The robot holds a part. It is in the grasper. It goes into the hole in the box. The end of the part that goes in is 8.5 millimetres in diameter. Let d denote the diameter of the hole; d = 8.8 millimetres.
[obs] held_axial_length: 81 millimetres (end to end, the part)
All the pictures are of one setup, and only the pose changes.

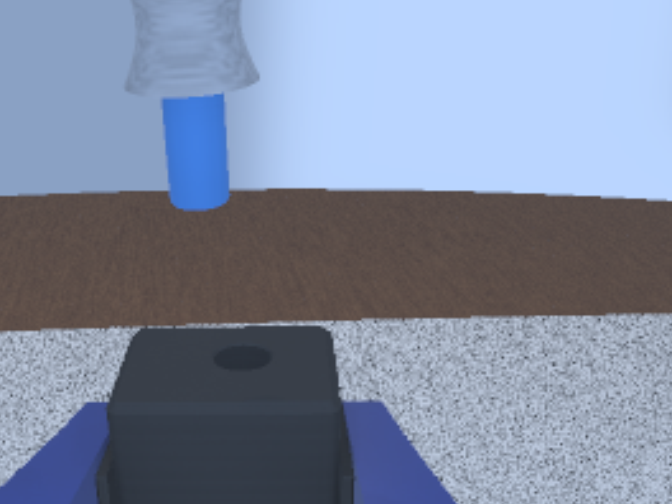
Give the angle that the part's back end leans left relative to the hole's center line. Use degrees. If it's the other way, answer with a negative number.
+2
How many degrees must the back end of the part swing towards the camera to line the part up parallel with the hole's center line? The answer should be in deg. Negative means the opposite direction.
-6
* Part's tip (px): [200, 199]

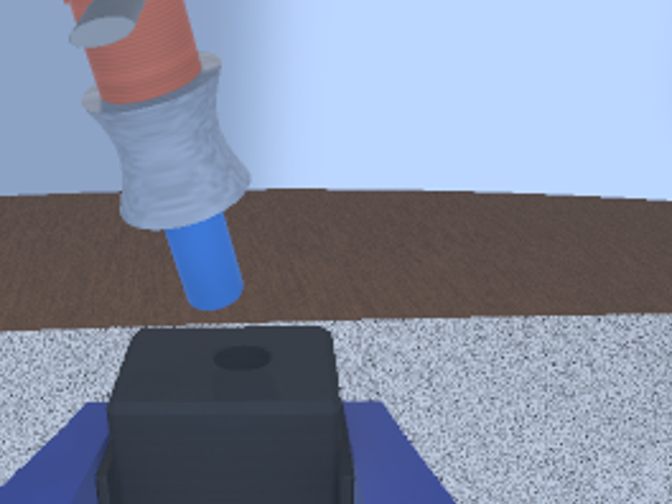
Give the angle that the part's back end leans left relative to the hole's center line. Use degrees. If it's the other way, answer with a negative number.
+12
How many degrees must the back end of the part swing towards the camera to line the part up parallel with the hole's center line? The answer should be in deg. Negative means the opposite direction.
-13
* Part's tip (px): [215, 293]

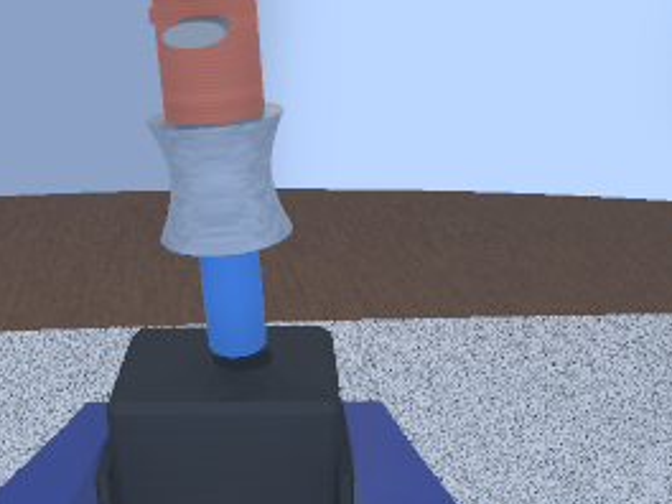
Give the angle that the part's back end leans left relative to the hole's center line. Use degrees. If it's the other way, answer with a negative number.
+4
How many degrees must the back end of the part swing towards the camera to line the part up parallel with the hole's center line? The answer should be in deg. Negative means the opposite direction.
-1
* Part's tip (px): [238, 344]

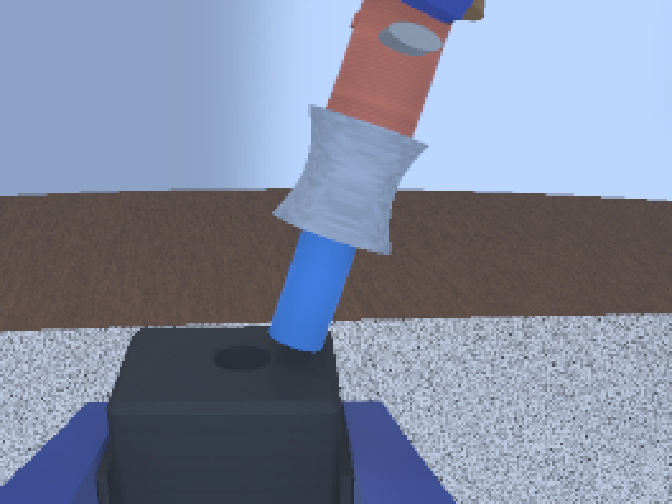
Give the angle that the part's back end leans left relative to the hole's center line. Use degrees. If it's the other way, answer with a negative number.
-19
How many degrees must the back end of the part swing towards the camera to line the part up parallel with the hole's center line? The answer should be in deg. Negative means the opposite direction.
+10
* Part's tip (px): [294, 341]
